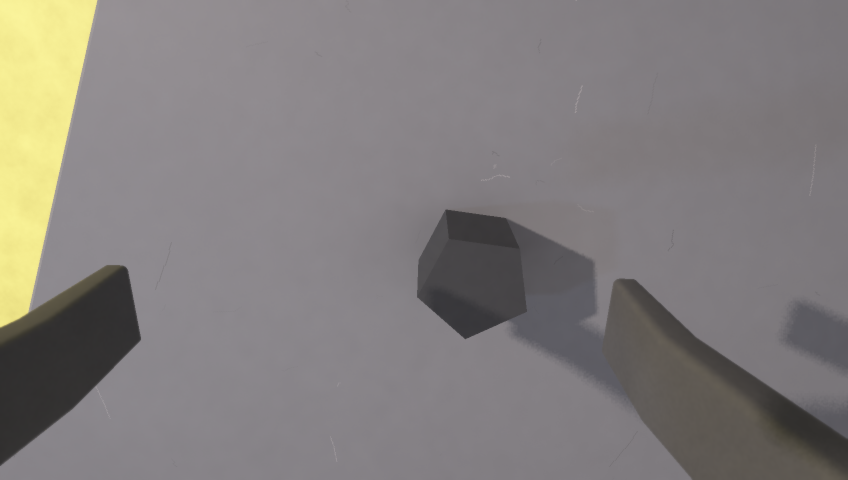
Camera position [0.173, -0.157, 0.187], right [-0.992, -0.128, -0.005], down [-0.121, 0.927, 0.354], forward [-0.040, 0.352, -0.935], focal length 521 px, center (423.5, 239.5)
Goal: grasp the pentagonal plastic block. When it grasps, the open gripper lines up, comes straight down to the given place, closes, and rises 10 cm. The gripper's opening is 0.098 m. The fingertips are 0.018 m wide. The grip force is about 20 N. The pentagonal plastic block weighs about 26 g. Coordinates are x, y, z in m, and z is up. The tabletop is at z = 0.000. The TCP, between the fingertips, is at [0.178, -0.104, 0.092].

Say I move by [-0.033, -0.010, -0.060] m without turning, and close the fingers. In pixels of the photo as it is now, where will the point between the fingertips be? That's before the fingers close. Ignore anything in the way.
[497, 203]

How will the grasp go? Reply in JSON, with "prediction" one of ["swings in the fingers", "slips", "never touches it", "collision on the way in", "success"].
{"prediction": "never touches it"}
